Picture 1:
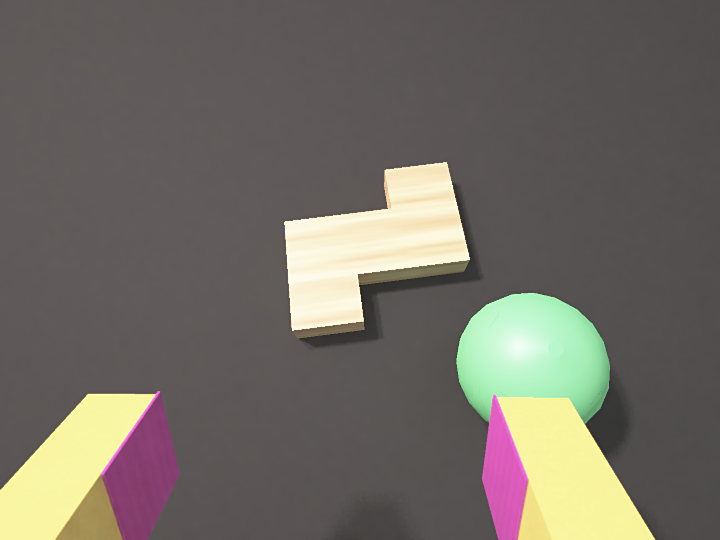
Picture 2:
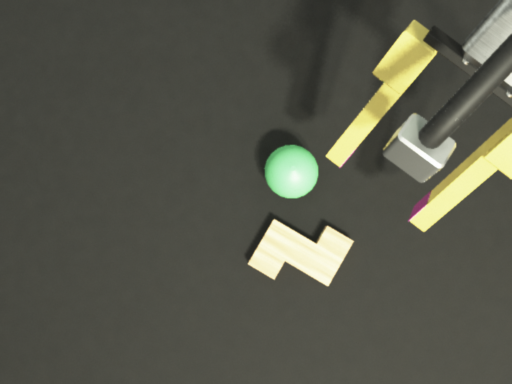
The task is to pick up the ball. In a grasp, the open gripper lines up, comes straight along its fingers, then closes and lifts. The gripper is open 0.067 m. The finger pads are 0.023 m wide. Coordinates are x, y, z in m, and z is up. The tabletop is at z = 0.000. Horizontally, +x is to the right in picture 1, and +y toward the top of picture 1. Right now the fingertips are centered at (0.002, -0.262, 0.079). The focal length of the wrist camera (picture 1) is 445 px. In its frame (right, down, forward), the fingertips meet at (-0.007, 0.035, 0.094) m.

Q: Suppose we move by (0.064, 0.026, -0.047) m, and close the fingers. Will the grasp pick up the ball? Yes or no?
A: Yes

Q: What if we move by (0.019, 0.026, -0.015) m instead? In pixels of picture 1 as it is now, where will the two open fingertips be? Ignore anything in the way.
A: (282, 333) and (537, 334)

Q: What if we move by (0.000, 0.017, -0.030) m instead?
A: (224, 373) and (455, 375)
